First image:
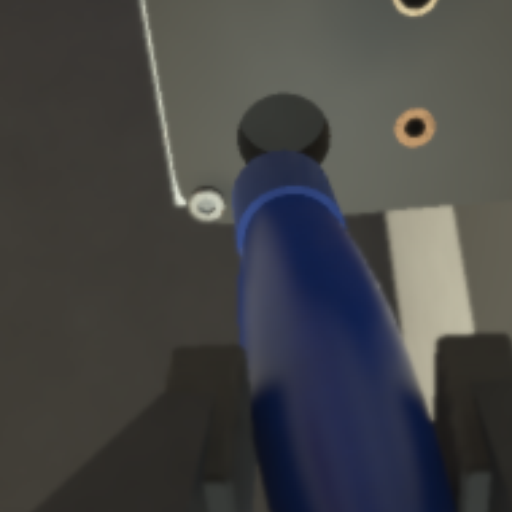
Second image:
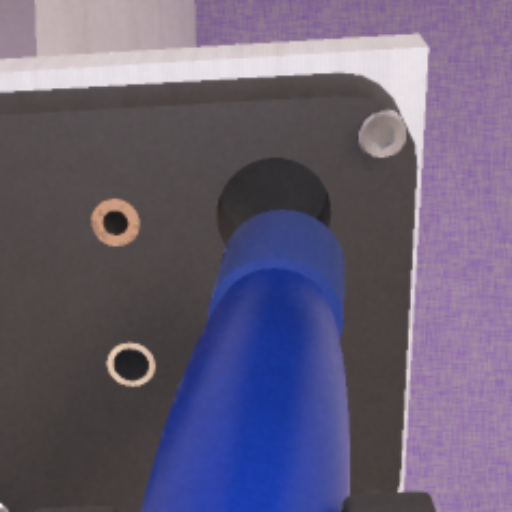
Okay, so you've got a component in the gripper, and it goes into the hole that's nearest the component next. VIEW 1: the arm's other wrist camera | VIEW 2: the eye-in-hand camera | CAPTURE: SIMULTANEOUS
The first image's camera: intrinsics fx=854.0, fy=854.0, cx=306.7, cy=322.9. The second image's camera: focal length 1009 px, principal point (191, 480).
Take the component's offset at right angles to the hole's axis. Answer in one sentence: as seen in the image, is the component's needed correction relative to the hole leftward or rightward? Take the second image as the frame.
Its needed correction is leftward.

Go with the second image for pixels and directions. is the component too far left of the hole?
no

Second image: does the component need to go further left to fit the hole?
yes

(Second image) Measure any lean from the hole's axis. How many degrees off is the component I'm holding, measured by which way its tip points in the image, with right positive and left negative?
4.6°

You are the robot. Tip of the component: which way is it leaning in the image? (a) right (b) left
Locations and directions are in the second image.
a

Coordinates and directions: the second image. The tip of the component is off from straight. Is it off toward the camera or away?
toward

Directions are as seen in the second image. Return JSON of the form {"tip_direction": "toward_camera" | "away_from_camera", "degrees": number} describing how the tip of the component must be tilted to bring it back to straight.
{"tip_direction": "away_from_camera", "degrees": 3.5}
